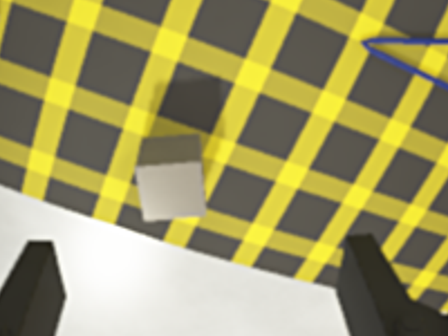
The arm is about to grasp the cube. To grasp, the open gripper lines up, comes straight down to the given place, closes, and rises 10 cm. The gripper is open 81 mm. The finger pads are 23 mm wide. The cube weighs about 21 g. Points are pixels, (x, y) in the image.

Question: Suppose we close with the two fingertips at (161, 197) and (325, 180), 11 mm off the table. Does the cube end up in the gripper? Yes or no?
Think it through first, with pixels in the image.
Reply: Way in: a finger hits the cube at (154, 198).
Answer: No
